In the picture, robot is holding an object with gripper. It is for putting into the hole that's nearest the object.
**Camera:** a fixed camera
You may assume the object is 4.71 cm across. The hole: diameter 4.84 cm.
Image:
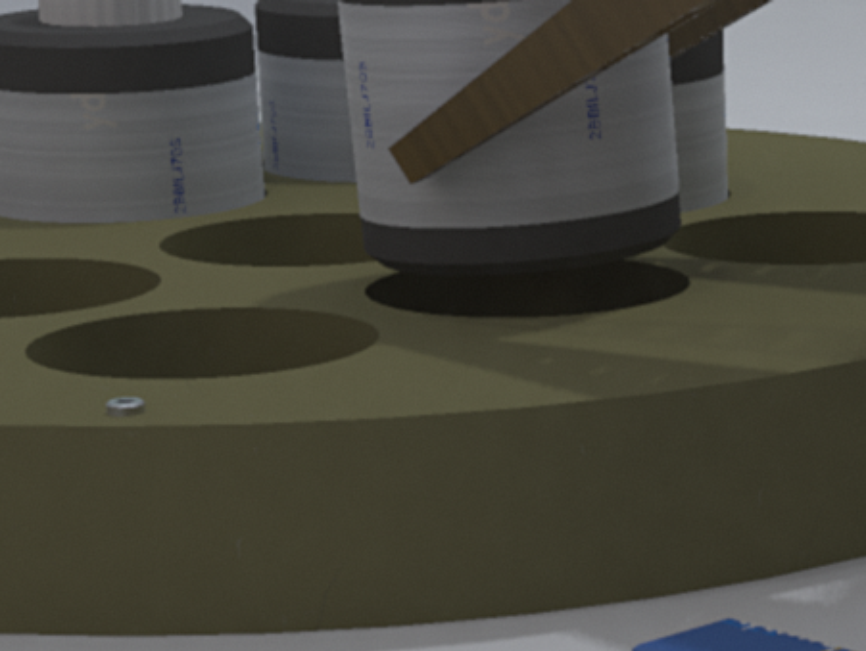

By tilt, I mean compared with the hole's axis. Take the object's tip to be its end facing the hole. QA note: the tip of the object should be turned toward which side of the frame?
Left
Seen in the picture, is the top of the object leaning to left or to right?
left
